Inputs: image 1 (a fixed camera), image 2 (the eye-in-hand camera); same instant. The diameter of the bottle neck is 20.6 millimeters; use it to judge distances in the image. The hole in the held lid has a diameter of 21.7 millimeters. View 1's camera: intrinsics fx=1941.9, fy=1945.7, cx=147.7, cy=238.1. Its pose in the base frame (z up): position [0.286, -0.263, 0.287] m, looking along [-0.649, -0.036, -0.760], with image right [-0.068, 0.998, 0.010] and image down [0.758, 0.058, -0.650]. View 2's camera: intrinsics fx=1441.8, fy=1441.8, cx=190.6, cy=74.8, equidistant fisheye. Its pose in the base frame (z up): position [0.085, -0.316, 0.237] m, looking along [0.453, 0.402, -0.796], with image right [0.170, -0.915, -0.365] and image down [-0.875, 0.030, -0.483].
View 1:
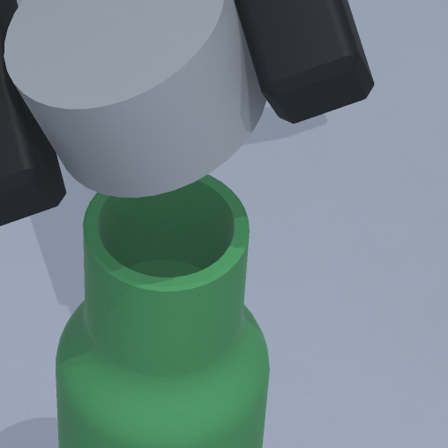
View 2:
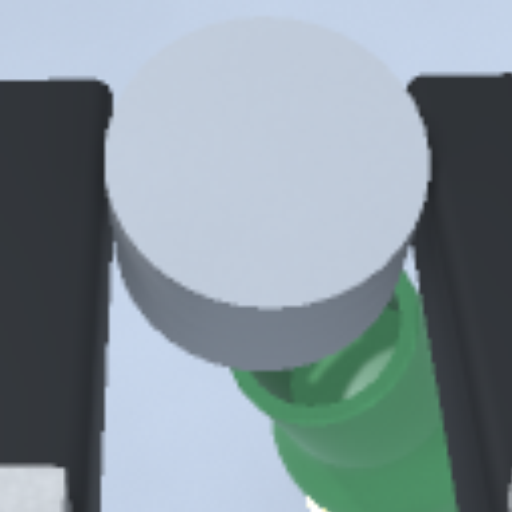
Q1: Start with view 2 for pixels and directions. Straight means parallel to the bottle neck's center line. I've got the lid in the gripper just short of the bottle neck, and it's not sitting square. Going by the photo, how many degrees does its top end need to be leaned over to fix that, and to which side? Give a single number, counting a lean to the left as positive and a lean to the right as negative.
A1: 21°

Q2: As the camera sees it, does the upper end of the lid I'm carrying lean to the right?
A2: Yes

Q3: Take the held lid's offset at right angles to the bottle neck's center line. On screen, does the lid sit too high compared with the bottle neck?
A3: Yes

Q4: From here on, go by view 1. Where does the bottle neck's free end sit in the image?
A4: (166, 224)

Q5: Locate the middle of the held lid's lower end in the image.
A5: (161, 110)

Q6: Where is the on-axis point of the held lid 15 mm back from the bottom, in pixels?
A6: (114, 21)

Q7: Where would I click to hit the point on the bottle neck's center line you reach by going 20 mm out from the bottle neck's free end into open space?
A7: (169, 110)

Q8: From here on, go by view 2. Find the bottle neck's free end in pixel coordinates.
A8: (319, 326)

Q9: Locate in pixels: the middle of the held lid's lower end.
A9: (260, 234)

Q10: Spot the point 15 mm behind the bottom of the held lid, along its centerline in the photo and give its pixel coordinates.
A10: (267, 158)

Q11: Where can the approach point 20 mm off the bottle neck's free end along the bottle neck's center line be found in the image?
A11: (254, 251)

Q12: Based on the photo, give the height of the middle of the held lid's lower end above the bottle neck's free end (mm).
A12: 21.2 mm

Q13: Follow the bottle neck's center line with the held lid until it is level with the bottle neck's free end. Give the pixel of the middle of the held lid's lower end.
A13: (328, 316)

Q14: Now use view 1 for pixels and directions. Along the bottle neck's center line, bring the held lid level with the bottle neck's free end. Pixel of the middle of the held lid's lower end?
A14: (159, 231)
